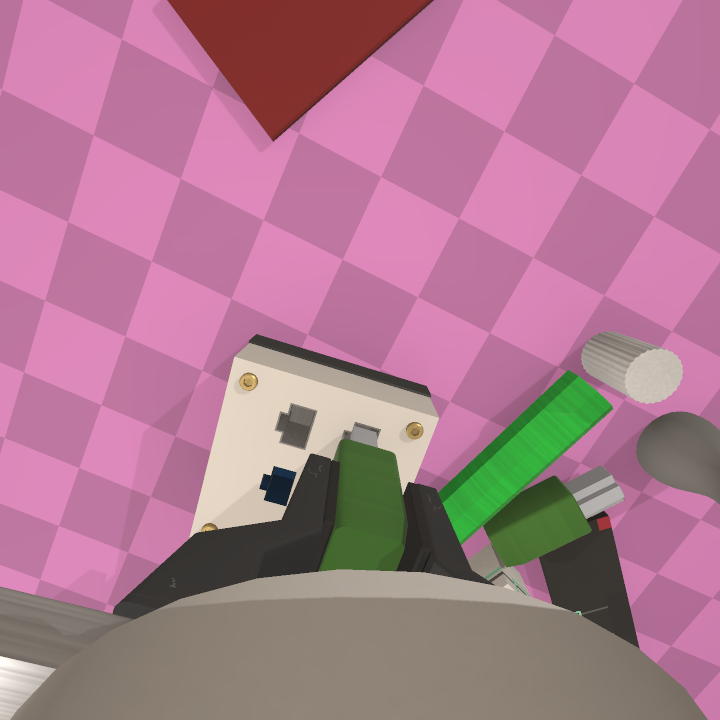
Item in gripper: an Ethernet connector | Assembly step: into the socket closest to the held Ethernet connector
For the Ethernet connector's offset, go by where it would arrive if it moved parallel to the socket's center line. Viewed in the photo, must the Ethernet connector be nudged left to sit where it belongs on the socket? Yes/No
No
